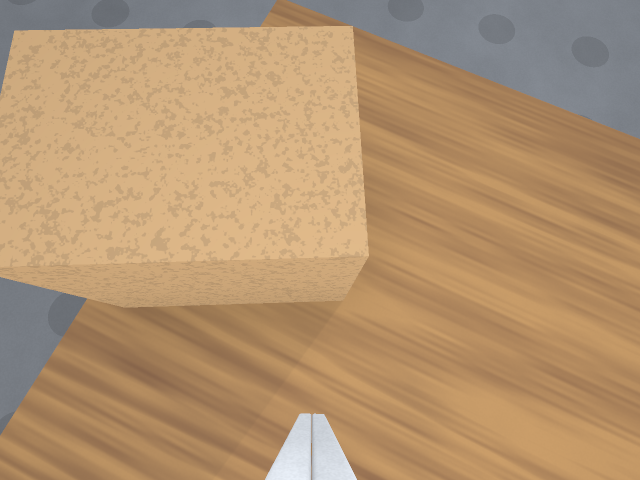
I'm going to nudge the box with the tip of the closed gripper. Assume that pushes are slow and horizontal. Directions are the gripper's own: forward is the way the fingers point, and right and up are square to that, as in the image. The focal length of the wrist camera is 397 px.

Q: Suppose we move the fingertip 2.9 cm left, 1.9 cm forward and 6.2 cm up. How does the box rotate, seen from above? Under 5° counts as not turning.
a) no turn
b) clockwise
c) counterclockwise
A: a

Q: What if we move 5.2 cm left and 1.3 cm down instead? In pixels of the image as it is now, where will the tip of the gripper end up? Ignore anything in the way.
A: (153, 462)
